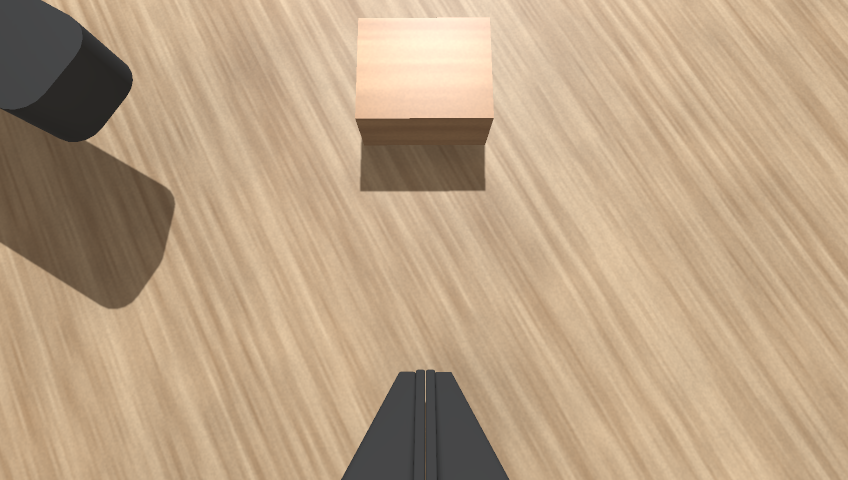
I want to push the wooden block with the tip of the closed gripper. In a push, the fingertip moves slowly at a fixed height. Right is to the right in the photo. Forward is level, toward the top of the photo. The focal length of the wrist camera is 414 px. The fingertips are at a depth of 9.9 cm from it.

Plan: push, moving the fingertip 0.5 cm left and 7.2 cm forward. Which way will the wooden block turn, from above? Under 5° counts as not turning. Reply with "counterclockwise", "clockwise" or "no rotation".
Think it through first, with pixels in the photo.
The push goes from [425, 386] to [405, 109].
In the photo, it goes mostly up.
The center of mass is at [424, 84]. Projected to the push's height, it's at [424, 90].
The push's line passes left of the center of mass.
Pushing up, left of the center of mass, turns it clockwise.
Answer: clockwise

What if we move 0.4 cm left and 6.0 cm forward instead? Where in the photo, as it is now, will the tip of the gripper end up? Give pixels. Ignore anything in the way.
[409, 149]

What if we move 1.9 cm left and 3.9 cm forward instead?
[352, 228]

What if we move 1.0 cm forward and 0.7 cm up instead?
[425, 342]

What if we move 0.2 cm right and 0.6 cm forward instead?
[432, 358]
